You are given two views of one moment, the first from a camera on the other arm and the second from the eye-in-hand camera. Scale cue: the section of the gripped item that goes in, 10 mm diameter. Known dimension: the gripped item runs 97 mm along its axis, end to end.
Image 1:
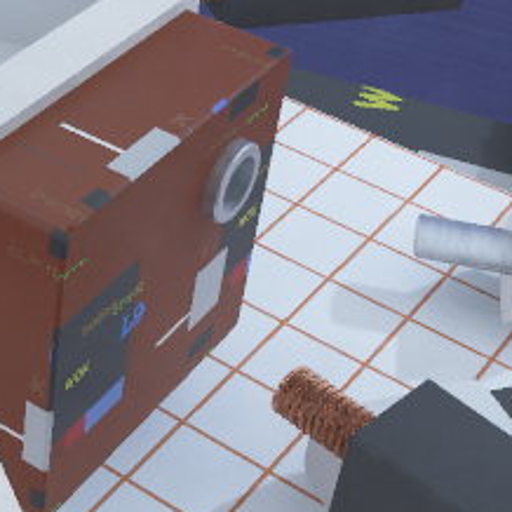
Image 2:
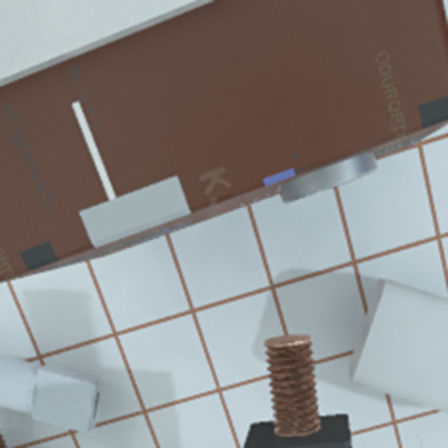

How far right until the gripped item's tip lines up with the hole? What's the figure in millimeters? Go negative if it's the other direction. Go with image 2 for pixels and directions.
14.9

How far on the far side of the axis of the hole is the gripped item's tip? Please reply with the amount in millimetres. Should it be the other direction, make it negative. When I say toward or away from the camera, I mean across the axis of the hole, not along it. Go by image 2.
24.3

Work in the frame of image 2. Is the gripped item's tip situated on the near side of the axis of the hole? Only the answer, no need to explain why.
No

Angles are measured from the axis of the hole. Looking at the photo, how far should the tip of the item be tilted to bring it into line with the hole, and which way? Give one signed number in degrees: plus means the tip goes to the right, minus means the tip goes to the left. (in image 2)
-12.0°

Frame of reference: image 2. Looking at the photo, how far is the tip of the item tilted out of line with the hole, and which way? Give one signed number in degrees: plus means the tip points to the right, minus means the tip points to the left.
12.0°

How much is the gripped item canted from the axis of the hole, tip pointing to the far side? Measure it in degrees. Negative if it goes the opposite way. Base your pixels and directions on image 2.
0.1
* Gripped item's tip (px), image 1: (289, 387)
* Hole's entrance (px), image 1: (239, 184)
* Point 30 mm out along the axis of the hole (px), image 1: (394, 253)
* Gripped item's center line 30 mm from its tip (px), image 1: (432, 490)
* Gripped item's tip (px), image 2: (287, 338)
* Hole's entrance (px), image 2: (330, 188)
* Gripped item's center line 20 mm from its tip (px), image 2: (298, 435)
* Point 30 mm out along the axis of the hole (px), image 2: (383, 371)
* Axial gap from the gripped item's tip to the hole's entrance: 23.2 mm
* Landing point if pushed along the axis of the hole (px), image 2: (248, 219)
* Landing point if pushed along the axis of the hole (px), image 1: (175, 329)

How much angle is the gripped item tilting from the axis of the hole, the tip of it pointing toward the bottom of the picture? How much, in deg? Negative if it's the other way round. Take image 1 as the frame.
-7.4

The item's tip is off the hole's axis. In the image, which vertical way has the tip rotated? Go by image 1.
Up
